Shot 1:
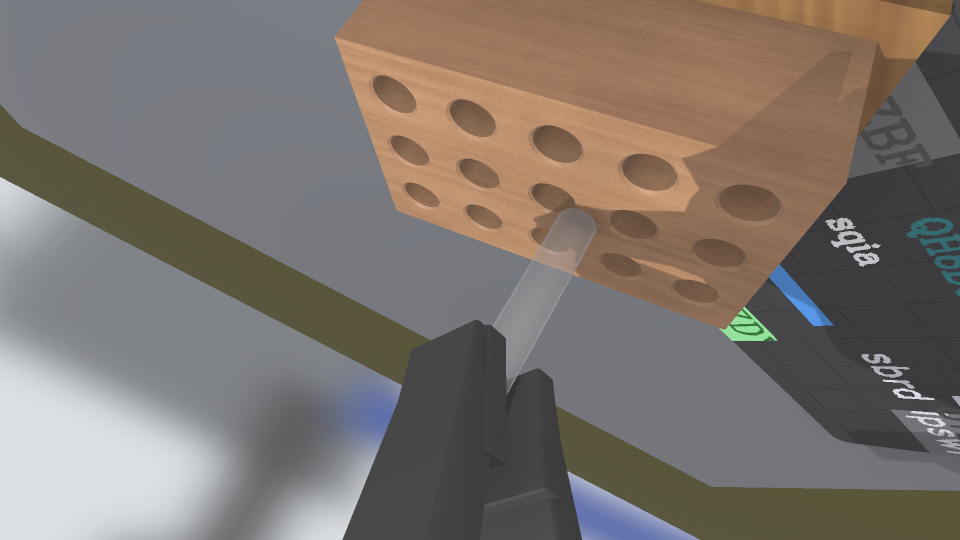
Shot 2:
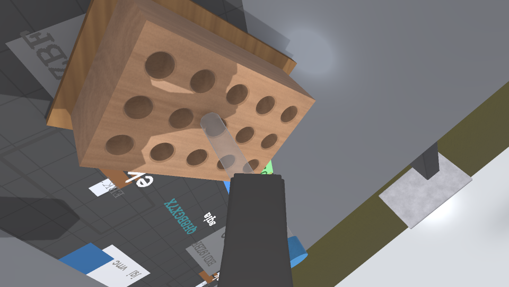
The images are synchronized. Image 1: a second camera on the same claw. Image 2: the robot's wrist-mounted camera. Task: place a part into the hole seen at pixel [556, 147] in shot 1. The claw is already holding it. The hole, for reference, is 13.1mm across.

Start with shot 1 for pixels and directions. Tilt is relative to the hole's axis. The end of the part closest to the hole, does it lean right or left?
It leans right.
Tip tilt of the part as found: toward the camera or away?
As found, the tip is tilted 4° away from the camera.
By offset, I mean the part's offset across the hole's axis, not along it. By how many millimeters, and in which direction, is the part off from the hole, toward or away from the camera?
25.7 mm away from the camera
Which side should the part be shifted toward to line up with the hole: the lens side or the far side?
the lens side
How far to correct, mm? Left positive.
13.8 mm
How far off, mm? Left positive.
-13.8 mm
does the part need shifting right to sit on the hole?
no
